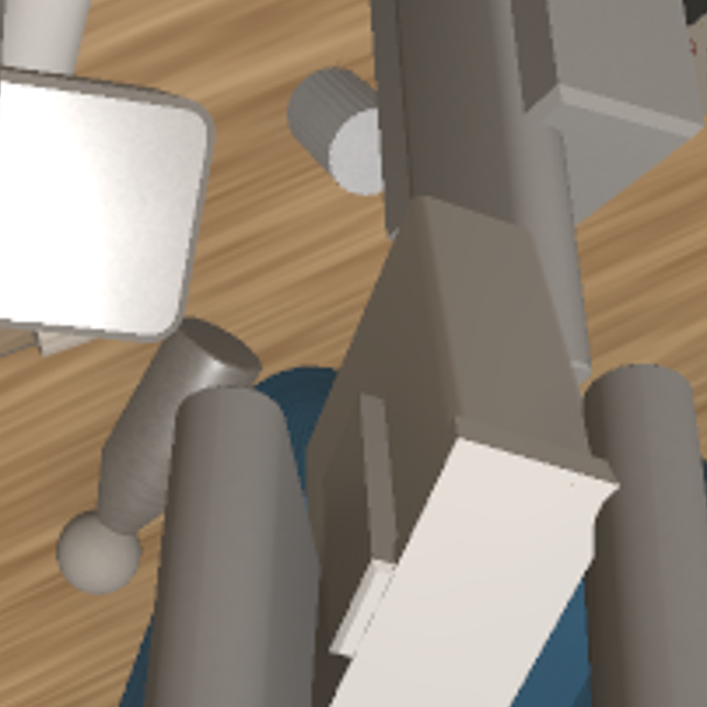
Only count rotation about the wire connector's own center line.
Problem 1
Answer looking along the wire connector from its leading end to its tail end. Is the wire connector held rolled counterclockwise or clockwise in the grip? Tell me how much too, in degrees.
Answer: counterclockwise, 25.9 deg

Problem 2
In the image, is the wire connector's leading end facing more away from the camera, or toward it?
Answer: away

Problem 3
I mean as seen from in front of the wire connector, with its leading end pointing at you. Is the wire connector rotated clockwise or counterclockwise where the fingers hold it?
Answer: counterclockwise
